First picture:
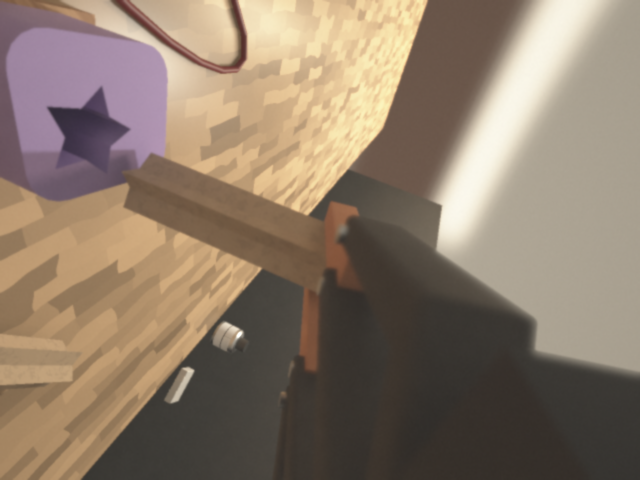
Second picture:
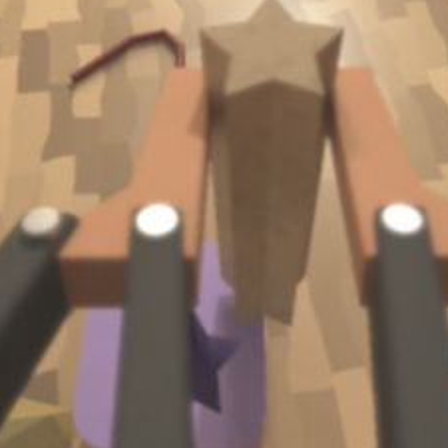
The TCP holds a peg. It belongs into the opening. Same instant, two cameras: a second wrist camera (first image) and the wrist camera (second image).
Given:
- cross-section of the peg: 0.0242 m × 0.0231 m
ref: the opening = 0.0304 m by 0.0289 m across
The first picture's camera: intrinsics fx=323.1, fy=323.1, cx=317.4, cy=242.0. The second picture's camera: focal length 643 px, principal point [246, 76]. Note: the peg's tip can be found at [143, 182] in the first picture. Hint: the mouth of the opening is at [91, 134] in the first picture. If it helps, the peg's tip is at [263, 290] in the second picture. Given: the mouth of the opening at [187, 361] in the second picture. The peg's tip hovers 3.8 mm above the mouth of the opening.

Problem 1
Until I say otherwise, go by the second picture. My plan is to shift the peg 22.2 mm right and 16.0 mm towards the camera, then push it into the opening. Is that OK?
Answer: No. That move goes the wrong way. Shift the peg 22.2 mm left and 16.0 mm towards the camera. Then guide it straight in.
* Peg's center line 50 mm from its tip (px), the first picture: [252, 228]
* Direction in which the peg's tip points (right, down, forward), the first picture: [-0.91, -0.38, 0.15]
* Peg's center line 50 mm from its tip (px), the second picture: [266, 201]
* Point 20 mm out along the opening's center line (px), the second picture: [181, 337]
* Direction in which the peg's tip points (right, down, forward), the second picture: [0.00, 0.65, 0.76]
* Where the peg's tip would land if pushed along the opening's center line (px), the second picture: [262, 295]
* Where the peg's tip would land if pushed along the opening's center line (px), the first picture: [135, 179]
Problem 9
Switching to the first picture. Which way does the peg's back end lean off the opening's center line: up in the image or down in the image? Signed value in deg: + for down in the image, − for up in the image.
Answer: -1
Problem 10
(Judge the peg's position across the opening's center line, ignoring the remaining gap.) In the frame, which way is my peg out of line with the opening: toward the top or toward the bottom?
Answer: bottom
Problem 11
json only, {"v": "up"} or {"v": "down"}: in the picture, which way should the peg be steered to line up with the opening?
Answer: {"v": "up"}
